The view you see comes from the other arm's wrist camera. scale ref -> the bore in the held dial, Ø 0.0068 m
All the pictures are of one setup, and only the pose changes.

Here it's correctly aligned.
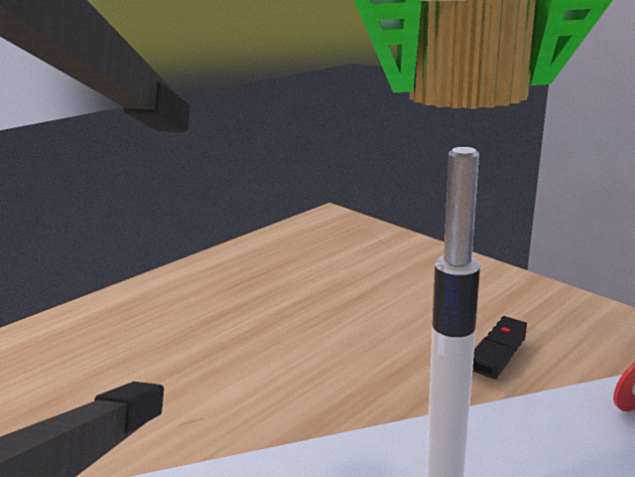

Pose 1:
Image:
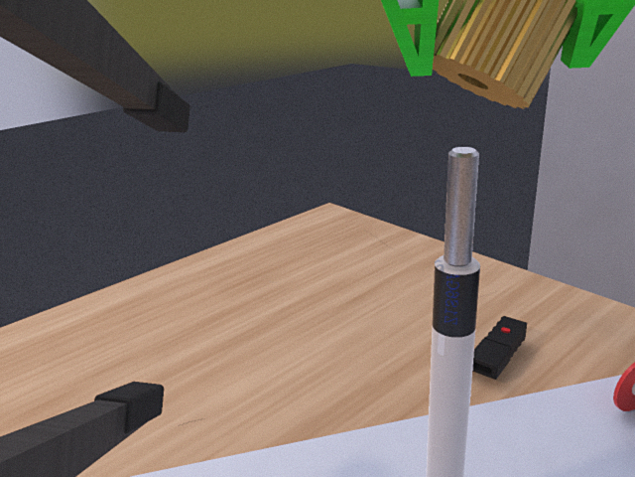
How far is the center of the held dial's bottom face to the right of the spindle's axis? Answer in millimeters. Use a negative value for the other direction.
1
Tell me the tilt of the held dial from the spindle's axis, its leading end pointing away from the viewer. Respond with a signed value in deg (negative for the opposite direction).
-21
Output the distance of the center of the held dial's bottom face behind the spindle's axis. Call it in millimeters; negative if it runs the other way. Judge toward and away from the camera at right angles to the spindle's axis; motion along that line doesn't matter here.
-3

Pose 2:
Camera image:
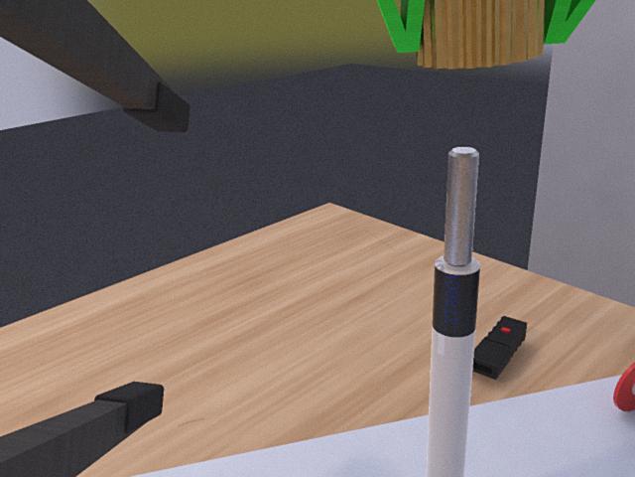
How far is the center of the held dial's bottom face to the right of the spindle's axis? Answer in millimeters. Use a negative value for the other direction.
2
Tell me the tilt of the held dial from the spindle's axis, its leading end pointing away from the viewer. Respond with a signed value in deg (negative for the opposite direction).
1
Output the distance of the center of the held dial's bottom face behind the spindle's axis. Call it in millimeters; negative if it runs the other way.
-4

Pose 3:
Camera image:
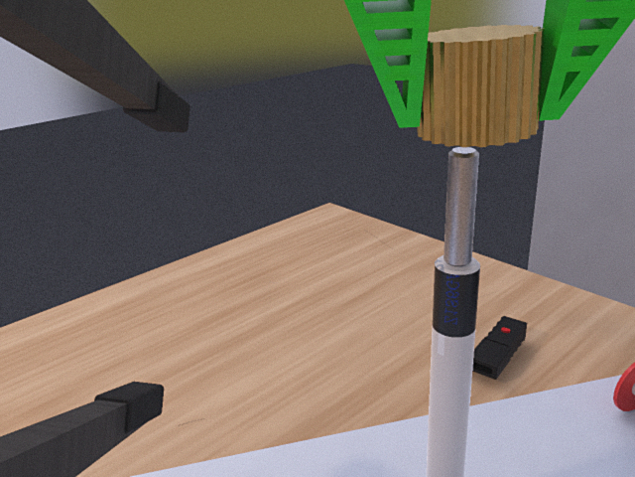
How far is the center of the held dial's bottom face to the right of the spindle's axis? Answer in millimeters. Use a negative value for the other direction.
2
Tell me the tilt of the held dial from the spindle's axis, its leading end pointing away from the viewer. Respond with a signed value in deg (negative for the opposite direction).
1
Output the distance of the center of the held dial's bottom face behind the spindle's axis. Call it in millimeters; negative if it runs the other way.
-4

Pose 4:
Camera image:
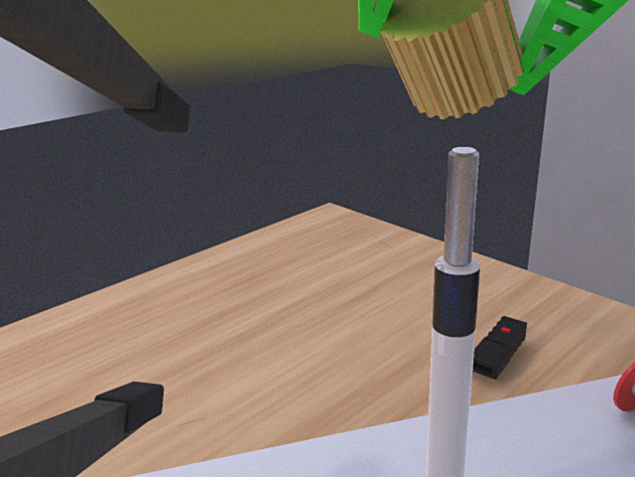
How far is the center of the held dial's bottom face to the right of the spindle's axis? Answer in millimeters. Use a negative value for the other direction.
0
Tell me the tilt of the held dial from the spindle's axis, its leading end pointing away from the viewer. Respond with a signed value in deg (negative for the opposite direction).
26
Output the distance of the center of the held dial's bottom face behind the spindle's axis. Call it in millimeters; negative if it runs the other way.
3
